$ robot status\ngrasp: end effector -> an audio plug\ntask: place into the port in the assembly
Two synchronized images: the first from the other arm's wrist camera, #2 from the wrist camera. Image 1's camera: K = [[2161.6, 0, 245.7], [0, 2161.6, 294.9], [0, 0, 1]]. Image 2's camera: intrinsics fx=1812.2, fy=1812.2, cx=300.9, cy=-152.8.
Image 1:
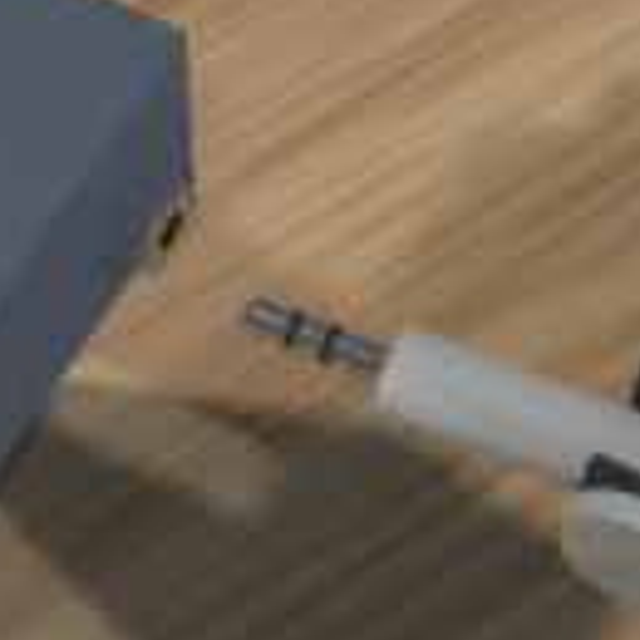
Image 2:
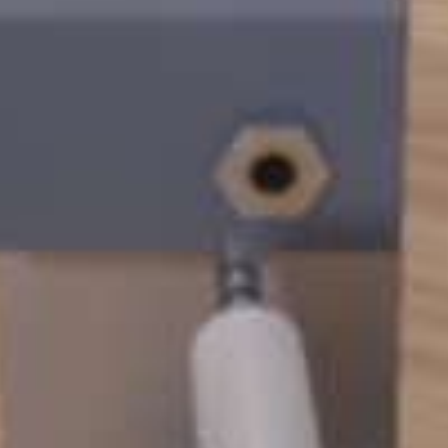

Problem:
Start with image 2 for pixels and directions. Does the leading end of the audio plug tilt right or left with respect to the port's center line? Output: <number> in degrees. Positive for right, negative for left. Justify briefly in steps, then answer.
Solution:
Leading end at (233,252)
20 mm back along its center line: (253,404)
If it were straight, that would be at (226,403)
The difference has a component of 27.2 px right
At about 13.77 px/mm, that's 27.2 / 13.77 = 2.0 mm
Its tail end leans asin(2.0 / 20) = 6° that way, so its leading end points left
Answer: -6
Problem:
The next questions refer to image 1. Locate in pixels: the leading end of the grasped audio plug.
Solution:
(247,312)
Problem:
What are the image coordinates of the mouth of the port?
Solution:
(169,230)
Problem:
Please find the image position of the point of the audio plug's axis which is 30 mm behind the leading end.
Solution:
(561,434)
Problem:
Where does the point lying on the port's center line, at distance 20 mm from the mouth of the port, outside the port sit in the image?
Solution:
(363,324)
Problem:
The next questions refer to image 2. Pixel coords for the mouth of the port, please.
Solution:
(272,173)
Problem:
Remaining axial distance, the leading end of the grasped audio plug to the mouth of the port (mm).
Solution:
10.0 mm
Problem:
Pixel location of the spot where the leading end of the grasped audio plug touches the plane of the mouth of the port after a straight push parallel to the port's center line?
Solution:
(236,189)
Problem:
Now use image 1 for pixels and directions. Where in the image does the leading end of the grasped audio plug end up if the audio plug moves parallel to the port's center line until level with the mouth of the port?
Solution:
(152,265)
